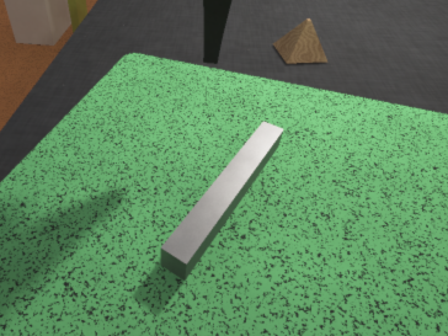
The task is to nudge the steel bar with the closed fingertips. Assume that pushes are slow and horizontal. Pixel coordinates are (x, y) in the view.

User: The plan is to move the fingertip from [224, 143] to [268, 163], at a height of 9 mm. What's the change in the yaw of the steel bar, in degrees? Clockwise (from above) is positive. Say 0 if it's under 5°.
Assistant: 20

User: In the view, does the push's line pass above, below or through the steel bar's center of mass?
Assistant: Above it

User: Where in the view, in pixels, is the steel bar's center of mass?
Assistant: [230, 187]
